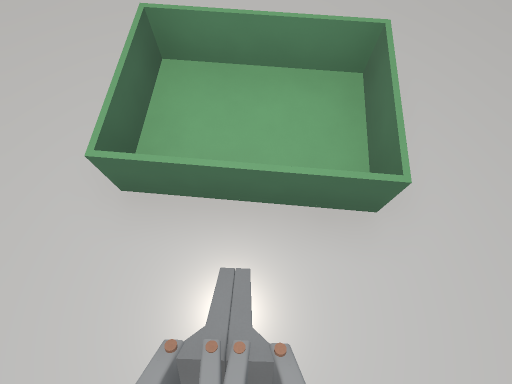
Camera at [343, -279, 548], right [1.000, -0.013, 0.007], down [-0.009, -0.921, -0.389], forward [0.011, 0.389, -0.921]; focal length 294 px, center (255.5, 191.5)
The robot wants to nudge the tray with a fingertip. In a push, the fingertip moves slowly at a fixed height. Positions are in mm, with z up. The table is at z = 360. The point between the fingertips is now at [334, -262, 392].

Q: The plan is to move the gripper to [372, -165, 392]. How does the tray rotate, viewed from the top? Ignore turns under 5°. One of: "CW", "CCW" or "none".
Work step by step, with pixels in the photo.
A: The push goes from [235, 280] to [296, 122].
In the photo, it goes mostly up.
The center of mass is at [255, 112]. Projected to the push's height, it's at [255, 97].
The push's line passes right of the center of mass.
Pushing up, right of the center of mass, turns it counterclockwise.
Answer: CCW

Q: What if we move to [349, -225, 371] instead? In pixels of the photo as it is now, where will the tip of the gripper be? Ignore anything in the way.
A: [262, 222]

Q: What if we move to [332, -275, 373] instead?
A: [233, 308]

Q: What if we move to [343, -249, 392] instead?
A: [253, 255]

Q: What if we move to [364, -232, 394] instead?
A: [290, 222]

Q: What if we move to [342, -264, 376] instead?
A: [251, 287]

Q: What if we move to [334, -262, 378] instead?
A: [236, 283]
